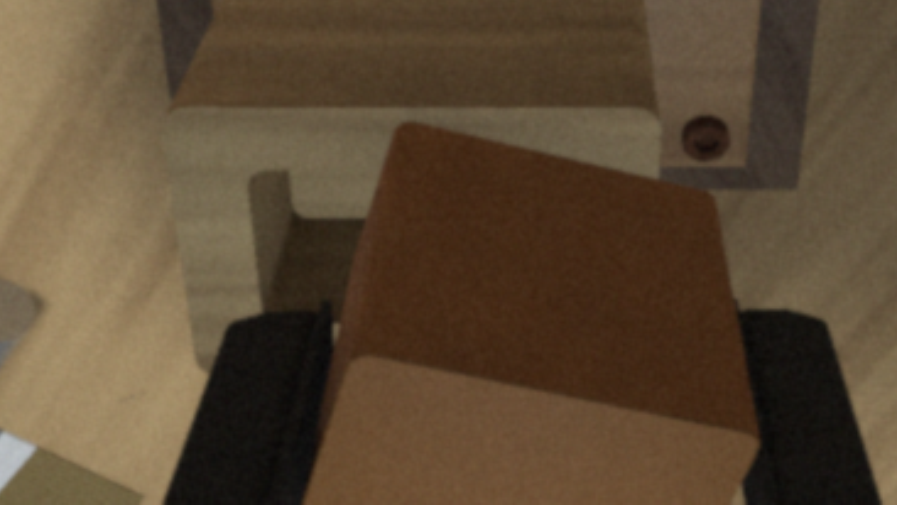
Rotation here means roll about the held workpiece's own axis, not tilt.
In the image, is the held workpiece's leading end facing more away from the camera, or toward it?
Away
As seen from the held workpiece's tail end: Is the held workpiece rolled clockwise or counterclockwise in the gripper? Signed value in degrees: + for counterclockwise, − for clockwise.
-16
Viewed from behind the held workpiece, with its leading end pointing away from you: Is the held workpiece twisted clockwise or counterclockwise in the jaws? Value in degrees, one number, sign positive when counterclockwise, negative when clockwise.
-16
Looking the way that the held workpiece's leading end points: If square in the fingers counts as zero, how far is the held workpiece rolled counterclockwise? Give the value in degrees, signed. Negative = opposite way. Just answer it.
-16
